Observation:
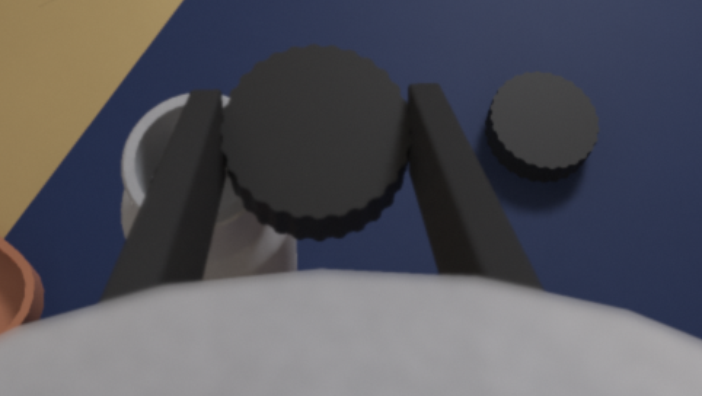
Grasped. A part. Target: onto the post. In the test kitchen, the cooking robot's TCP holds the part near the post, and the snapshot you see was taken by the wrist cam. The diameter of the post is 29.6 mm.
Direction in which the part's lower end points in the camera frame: [0.02, 0.56, 0.83]
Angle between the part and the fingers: 46 degrees
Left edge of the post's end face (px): [123, 167]
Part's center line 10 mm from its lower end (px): [315, 129]
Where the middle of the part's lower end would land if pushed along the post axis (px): [316, 164]
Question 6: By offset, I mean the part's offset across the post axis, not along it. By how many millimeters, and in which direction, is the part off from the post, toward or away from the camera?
5 mm toward the camera
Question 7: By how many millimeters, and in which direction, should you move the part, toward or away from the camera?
5 mm away from the camera
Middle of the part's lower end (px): [316, 152]
